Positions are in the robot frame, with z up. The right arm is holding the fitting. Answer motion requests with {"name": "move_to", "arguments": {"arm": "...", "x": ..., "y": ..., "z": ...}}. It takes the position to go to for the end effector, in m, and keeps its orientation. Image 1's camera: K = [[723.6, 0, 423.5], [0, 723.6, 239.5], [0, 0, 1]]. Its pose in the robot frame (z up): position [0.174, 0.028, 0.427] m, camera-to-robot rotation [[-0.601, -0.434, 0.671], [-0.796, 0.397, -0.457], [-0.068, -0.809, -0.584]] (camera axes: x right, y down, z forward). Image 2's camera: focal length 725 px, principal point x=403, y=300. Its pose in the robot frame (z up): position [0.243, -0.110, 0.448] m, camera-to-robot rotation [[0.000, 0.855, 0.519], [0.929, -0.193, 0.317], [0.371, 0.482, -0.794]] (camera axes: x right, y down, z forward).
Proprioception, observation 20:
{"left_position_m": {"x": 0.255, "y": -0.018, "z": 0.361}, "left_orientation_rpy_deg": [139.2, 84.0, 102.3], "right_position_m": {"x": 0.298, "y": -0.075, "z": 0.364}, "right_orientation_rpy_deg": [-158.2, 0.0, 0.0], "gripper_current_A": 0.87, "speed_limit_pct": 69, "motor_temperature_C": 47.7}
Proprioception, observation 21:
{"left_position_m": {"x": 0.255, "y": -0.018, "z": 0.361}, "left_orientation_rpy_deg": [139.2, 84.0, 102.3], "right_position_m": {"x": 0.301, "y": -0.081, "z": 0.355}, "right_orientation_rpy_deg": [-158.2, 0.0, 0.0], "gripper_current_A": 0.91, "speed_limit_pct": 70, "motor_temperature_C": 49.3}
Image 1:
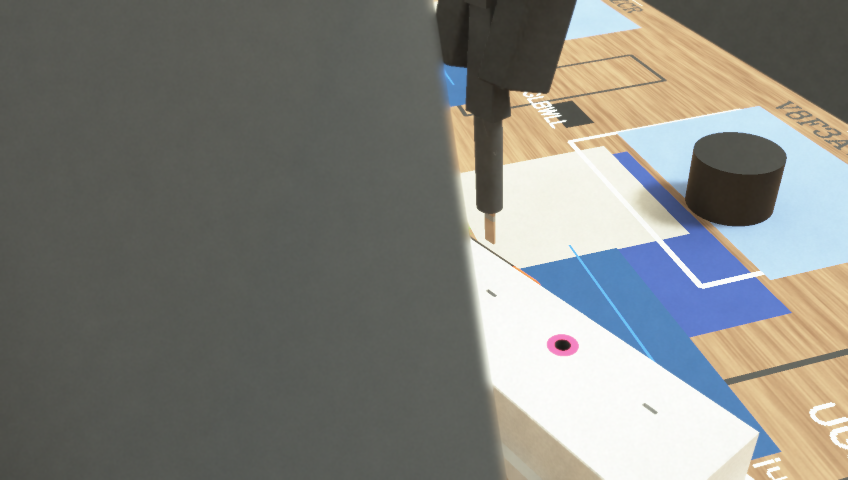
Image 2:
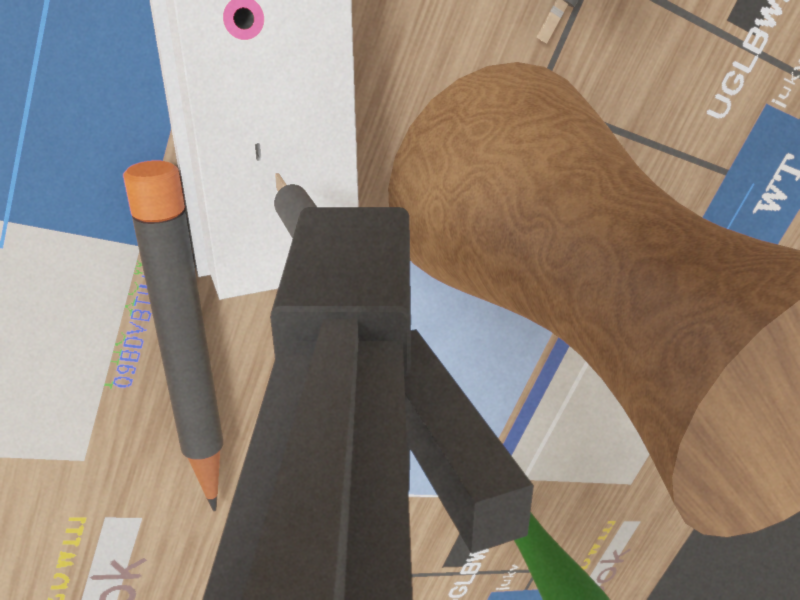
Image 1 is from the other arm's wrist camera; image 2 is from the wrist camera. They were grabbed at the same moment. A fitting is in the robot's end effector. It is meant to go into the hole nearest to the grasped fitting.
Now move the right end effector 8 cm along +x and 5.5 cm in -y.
{"name": "move_to", "arguments": {"arm": "right", "x": 0.381, "y": -0.136, "z": 0.355}}
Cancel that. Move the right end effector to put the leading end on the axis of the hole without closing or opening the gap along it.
{"name": "move_to", "arguments": {"arm": "right", "x": 0.301, "y": -0.081, "z": 0.355}}
